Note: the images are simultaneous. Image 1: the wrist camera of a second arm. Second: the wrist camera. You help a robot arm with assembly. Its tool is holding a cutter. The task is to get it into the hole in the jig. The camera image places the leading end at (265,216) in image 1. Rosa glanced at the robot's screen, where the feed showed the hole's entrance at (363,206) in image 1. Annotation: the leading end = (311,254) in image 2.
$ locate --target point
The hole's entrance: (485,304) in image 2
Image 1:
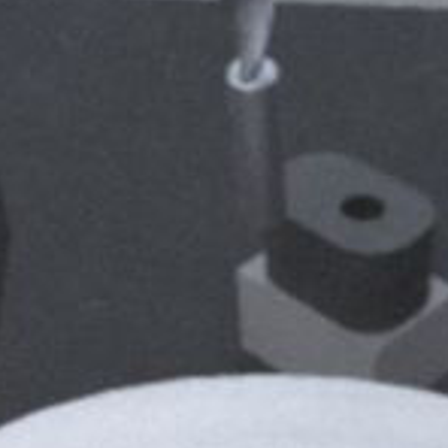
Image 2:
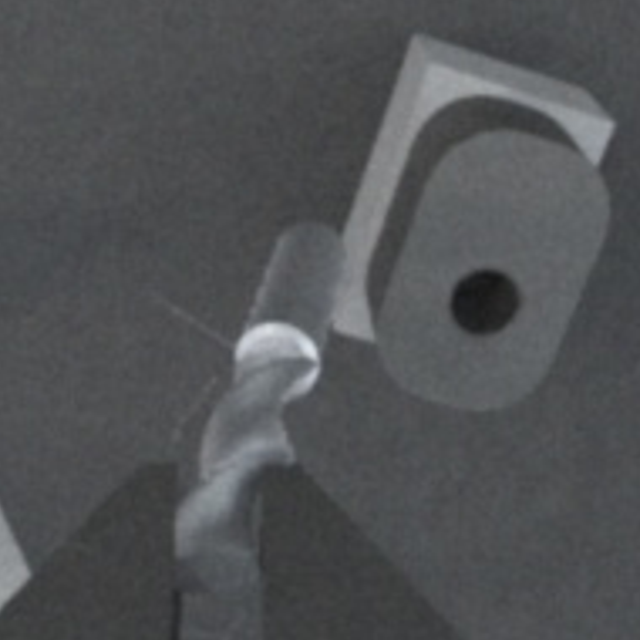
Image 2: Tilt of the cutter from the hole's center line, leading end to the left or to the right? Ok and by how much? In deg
right, 8°
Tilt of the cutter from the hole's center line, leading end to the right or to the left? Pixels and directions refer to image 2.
right
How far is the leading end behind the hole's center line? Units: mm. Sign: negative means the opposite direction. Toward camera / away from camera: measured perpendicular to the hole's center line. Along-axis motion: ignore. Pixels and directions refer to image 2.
-17
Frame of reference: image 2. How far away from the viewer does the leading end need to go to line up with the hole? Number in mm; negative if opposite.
17
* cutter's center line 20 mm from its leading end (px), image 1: (258,137)
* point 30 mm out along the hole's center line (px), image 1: (364,80)
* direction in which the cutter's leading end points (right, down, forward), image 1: [0.05, 0.68, 0.73]
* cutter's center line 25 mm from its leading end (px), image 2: (287,328)
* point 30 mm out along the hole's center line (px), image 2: (519,388)
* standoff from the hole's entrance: 10 mm
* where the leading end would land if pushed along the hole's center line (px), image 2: (308,230)
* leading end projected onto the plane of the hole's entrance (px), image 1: (267,258)
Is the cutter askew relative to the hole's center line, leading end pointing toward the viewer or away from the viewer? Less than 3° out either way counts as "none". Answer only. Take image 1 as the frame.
away
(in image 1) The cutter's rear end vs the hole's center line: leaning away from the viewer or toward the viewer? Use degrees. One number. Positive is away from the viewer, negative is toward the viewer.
-8
